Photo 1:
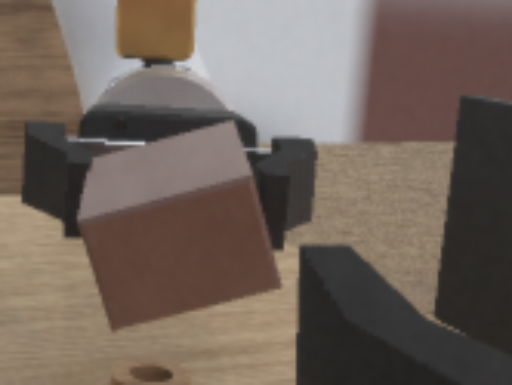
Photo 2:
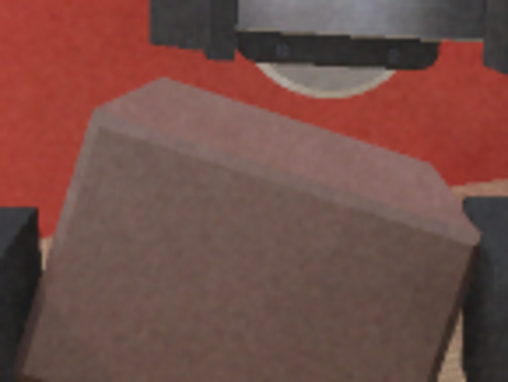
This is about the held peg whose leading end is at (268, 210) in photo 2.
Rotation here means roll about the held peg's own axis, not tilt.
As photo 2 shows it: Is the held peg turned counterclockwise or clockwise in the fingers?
Clockwise
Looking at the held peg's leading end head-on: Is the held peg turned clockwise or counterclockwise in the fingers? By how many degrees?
Counterclockwise, 19 deg
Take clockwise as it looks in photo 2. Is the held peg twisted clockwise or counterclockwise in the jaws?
Clockwise
